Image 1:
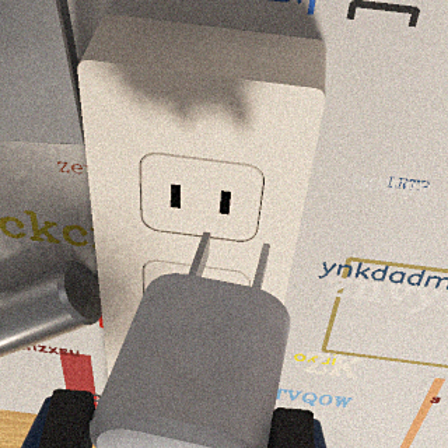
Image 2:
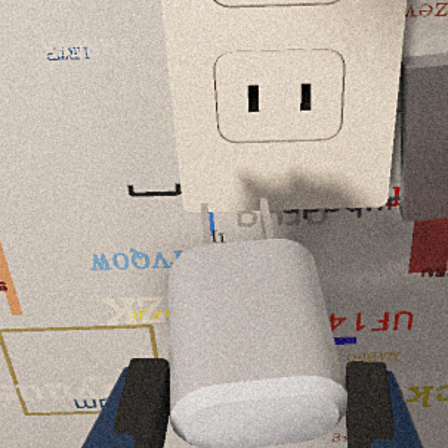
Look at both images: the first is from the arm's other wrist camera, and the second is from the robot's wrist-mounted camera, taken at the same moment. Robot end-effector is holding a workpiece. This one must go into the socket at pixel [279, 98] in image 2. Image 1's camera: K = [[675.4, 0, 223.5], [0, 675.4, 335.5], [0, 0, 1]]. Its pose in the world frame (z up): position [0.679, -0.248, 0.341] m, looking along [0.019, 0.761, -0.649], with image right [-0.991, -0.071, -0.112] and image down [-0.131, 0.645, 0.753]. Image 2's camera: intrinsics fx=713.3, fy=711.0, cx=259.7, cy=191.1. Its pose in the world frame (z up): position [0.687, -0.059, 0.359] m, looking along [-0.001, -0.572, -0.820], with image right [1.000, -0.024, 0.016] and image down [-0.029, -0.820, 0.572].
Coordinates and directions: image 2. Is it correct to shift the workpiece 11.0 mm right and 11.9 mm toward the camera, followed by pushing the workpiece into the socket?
Not yet. Swing the workpiece's rear end 5° left and 2° toward the camera, pivoting on its tip. Then make that move, and slide it straight in.

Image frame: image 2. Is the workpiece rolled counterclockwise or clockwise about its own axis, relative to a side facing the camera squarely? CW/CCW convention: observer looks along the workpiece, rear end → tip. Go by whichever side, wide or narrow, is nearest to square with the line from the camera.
Clockwise
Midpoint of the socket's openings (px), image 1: (200, 199)
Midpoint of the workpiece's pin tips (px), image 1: (235, 248)
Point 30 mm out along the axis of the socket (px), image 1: (182, 282)
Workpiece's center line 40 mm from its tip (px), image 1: (192, 393)
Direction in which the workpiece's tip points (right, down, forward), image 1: [0.20, -0.71, 0.68]
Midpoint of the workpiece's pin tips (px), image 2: (234, 211)
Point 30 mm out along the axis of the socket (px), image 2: (285, 164)
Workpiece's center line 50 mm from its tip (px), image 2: (259, 402)
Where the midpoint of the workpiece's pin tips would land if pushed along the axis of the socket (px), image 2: (235, 141)
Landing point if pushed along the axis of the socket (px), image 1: (248, 166)

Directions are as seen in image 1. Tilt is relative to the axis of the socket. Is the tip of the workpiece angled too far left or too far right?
Too far right

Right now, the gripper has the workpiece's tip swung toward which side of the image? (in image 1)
Right
